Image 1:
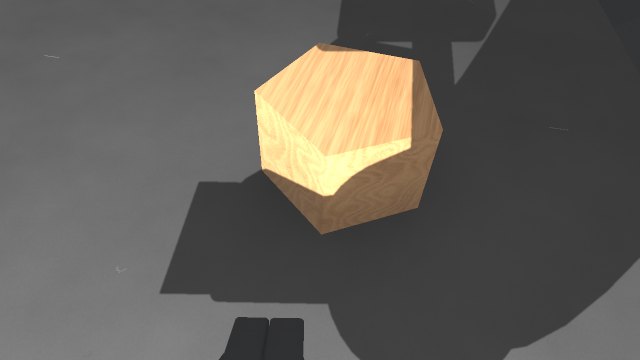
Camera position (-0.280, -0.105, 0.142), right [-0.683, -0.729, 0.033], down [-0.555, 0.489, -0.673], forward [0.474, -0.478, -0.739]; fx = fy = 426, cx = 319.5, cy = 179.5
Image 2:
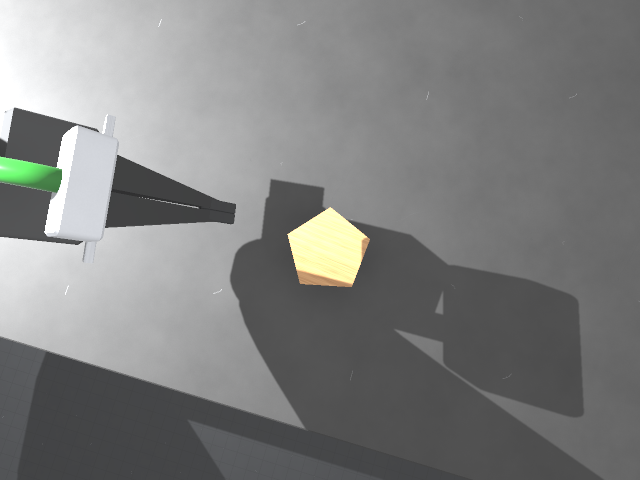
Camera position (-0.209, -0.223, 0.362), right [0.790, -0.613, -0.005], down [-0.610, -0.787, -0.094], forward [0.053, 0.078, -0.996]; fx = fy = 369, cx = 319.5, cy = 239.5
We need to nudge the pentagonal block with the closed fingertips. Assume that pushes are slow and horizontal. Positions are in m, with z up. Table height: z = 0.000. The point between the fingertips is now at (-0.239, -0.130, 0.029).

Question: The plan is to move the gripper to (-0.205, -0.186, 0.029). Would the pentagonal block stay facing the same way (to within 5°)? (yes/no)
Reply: yes

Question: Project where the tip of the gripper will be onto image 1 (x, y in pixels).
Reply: (332, 165)

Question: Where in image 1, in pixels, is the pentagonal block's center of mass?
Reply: (347, 134)

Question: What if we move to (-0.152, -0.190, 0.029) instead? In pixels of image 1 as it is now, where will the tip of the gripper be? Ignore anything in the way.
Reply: (254, 95)

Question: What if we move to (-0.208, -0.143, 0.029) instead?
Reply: (239, 234)
